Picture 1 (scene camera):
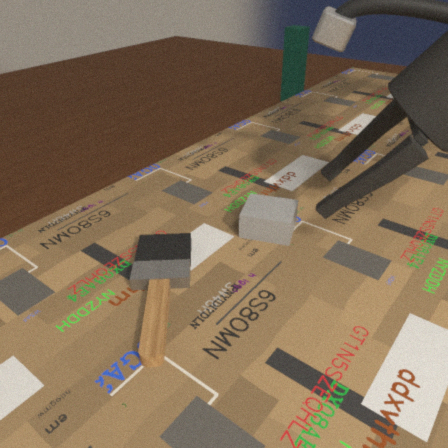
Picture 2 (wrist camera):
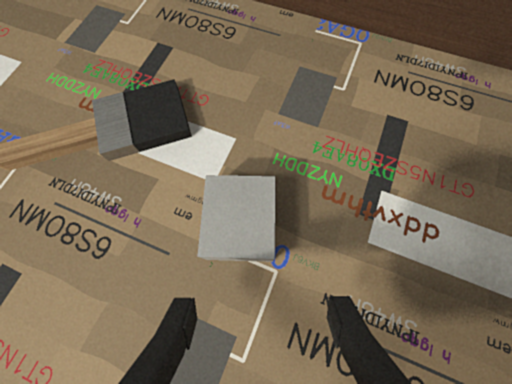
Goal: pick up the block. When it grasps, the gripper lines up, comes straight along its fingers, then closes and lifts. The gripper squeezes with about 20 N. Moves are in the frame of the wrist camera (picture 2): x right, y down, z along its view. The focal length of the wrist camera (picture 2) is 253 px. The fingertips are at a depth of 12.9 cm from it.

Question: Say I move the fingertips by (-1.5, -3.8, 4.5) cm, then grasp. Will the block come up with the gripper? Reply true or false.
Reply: true

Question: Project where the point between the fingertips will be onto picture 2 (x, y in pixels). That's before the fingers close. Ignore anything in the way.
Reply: (238, 222)

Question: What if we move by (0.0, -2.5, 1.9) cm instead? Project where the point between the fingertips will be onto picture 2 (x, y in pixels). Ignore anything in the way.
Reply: (260, 249)

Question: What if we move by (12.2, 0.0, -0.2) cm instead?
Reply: (505, 309)
